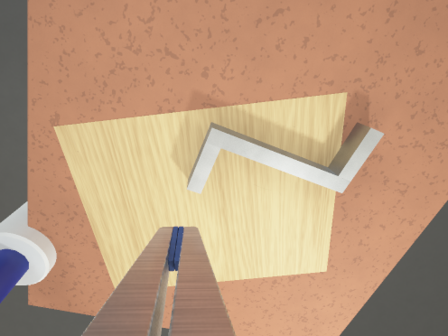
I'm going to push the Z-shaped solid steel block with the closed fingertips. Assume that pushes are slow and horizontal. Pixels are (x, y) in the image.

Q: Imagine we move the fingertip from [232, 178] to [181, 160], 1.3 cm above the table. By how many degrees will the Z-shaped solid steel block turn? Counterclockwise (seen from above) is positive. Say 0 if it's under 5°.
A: -8
